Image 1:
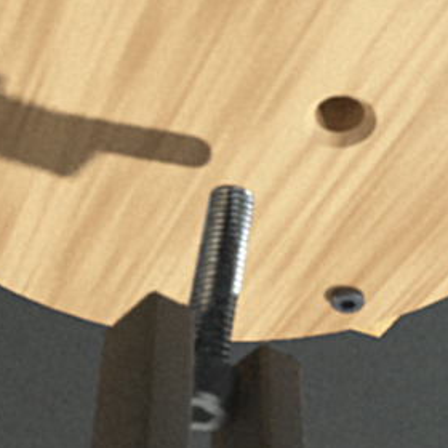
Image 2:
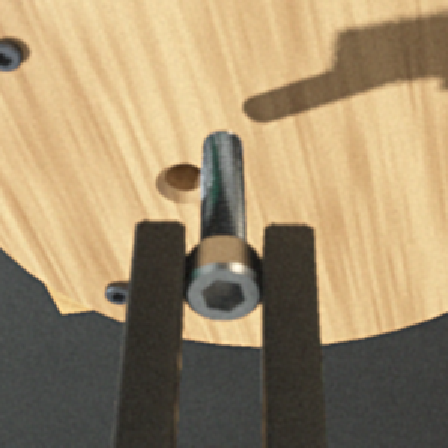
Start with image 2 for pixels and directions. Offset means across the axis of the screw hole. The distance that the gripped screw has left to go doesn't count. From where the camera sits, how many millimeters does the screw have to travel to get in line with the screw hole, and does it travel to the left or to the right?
5.3 mm, to the left

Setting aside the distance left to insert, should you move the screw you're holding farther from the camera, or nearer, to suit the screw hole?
Farther

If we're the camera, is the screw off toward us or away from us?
toward us

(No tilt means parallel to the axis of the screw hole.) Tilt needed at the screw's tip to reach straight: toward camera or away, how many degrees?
Toward, 9.6°
